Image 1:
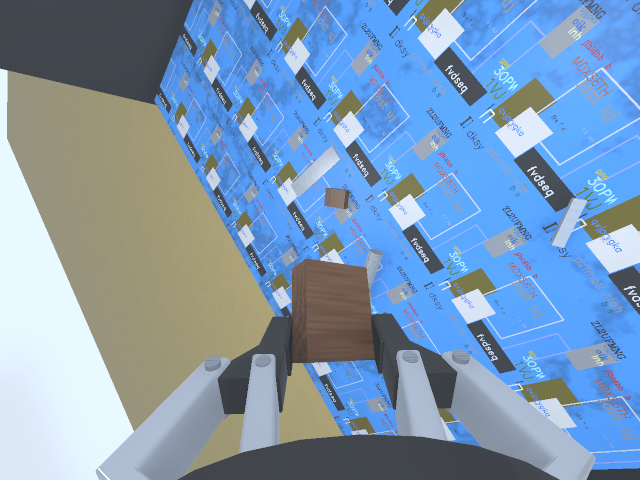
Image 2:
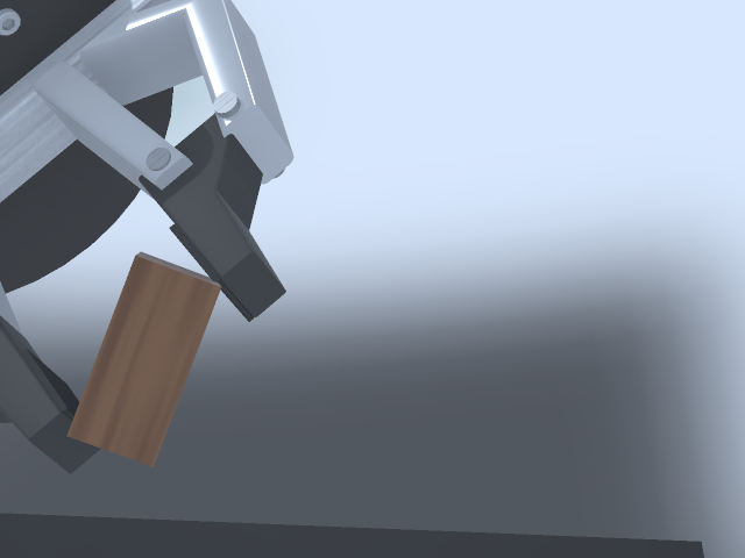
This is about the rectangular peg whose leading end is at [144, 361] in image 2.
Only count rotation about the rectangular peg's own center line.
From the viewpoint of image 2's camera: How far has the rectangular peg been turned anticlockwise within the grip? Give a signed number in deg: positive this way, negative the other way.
29
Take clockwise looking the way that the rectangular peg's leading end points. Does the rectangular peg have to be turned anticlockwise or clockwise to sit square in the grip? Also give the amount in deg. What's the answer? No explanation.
anticlockwise, 29°
